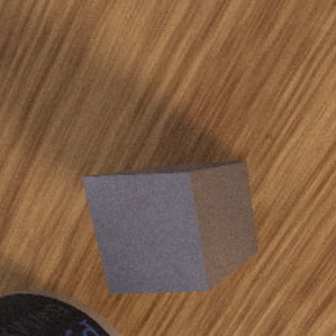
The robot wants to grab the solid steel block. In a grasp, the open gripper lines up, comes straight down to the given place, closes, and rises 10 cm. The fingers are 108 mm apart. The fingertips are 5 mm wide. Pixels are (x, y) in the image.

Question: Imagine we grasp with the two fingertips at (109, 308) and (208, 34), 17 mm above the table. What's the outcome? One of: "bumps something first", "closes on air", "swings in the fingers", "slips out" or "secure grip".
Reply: slips out
